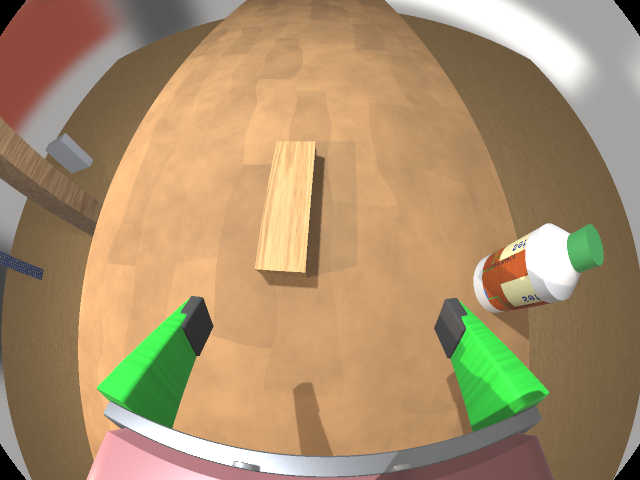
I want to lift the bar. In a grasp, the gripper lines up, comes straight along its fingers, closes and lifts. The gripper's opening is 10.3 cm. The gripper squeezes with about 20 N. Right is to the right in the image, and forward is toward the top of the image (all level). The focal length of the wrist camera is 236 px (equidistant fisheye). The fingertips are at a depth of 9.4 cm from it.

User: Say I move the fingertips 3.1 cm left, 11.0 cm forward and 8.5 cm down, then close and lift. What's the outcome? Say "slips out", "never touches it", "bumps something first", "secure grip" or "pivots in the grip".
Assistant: secure grip

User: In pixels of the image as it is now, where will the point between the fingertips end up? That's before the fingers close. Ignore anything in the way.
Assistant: [289, 194]

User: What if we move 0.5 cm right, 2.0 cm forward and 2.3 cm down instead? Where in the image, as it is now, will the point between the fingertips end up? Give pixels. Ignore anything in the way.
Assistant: [333, 281]

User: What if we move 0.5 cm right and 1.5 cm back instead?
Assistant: [336, 353]
